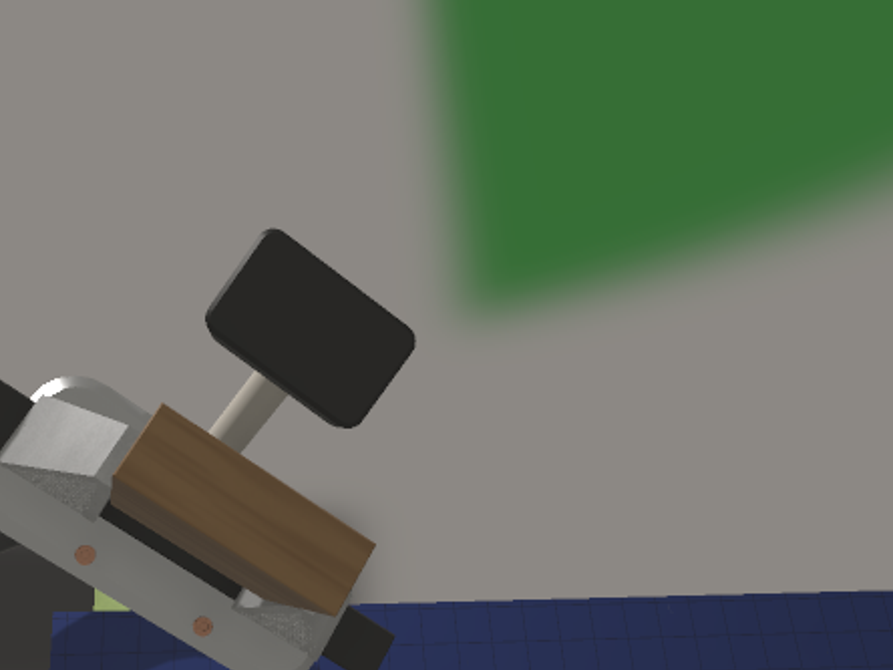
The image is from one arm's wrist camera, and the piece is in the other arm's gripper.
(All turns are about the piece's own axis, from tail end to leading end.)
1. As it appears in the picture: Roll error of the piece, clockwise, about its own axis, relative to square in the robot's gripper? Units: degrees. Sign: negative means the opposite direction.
0
